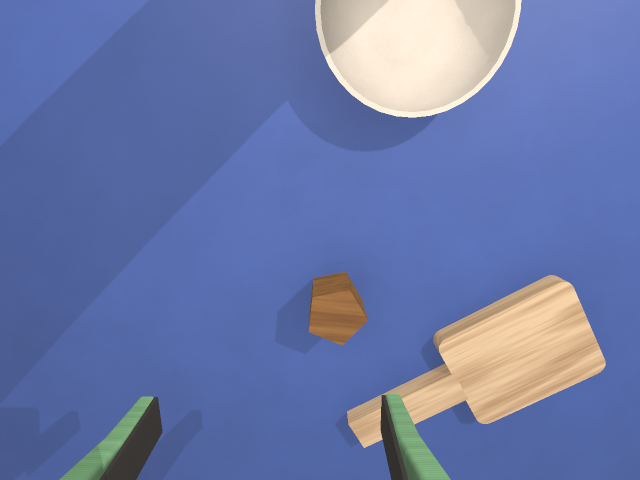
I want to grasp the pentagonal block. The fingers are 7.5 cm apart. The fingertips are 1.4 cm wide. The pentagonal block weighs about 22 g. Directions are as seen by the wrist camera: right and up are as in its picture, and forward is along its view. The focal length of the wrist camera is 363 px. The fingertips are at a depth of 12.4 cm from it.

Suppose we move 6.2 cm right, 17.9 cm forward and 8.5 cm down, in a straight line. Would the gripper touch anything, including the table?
Yes.
